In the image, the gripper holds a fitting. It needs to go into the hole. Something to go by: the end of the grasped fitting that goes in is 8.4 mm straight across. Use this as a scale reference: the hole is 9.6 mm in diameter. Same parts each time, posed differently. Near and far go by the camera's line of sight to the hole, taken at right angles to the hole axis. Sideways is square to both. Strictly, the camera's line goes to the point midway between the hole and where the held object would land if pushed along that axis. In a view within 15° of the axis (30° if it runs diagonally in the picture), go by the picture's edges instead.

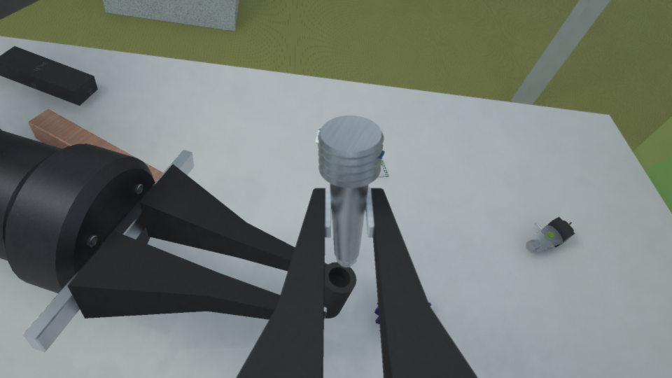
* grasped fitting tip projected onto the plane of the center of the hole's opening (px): (338, 276)
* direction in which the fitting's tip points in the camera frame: [0.00, 0.72, 0.69]

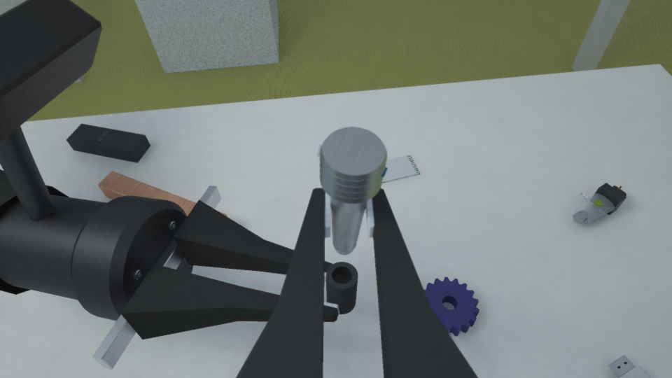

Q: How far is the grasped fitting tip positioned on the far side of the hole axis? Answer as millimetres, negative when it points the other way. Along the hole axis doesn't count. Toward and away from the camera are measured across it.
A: -5

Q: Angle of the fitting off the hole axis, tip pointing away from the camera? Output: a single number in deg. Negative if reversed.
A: 9
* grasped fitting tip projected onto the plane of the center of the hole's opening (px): (342, 283)
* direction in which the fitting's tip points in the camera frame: [-0.02, 0.56, 0.83]

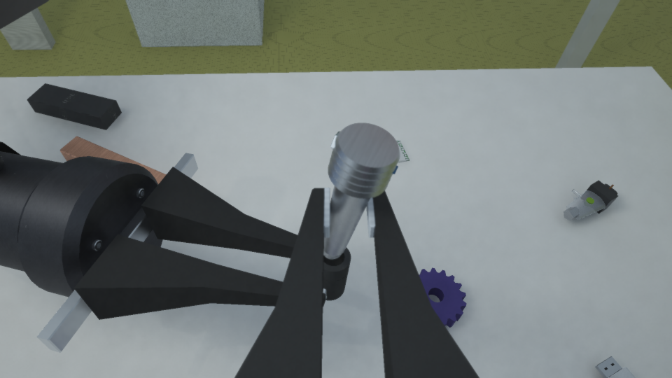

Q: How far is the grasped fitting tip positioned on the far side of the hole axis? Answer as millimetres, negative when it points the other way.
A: -1

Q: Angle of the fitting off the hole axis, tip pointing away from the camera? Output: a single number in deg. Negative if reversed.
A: 3
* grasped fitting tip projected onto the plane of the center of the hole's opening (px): (330, 256)
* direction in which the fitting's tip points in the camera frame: [-0.18, 0.62, 0.77]

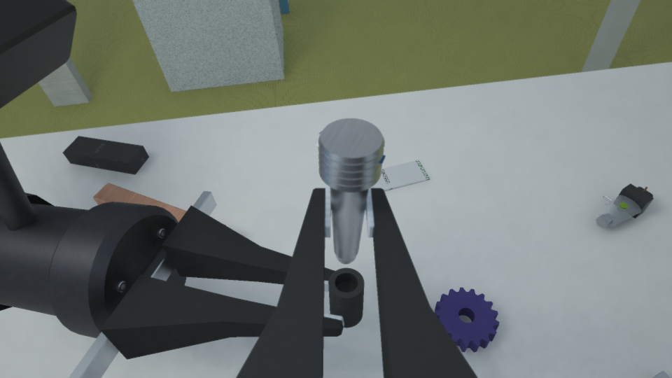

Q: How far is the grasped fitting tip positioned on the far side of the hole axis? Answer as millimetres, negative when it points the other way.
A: 5

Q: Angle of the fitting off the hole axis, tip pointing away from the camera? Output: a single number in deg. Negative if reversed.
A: 3
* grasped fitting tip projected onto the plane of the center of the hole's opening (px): (345, 273)
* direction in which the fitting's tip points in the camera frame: [0.00, 0.68, 0.73]

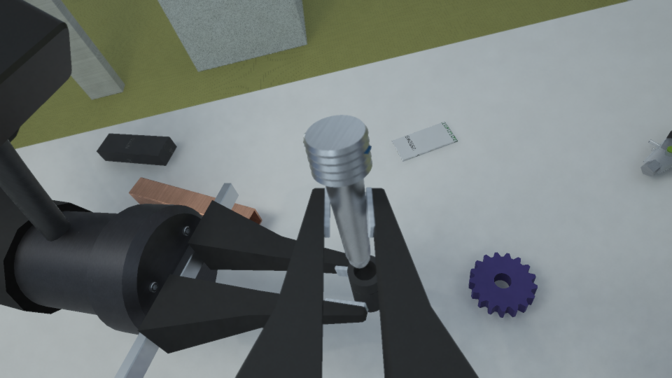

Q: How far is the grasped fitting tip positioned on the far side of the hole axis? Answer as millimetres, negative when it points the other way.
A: 0

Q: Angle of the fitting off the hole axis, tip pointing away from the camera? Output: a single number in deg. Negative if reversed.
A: -7
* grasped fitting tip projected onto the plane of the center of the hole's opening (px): (361, 270)
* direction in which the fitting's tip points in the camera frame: [0.16, 0.73, 0.66]

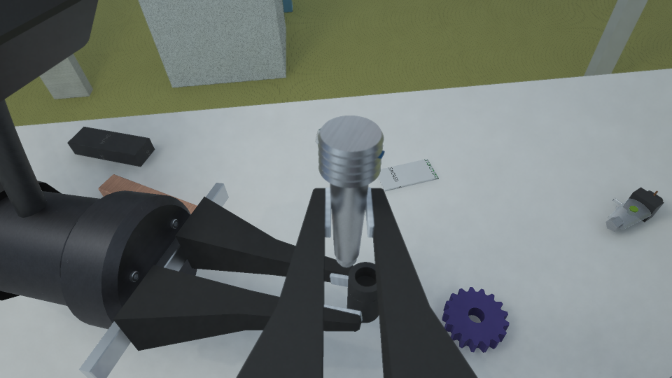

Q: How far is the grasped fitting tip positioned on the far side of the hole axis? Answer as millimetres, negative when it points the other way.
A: 2

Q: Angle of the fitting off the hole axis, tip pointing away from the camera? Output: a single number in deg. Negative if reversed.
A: 0
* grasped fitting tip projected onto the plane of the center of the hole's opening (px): (346, 270)
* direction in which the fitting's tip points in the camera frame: [0.00, 0.72, 0.69]

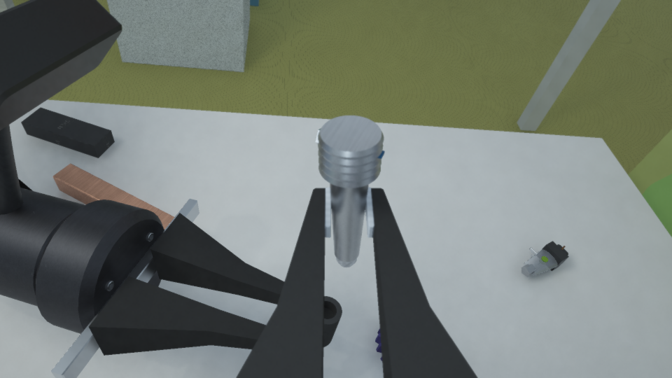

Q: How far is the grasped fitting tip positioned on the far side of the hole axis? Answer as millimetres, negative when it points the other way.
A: -3
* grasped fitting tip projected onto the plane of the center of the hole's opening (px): (327, 315)
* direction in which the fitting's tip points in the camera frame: [0.00, 0.72, 0.69]

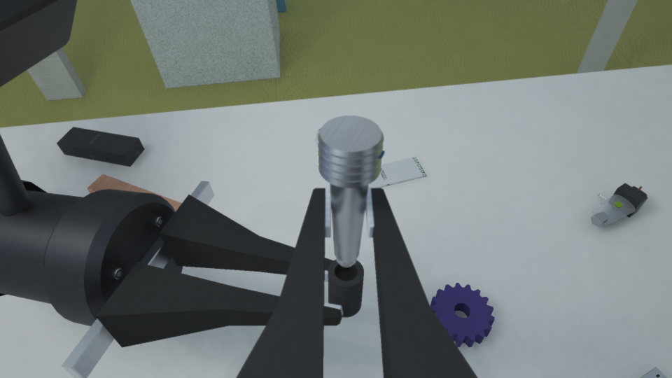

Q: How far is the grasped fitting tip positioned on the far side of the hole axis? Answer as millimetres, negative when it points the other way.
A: 0

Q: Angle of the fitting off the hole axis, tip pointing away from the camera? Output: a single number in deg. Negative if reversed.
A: 0
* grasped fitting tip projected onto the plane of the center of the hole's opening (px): (346, 271)
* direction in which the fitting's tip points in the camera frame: [0.00, 0.72, 0.69]
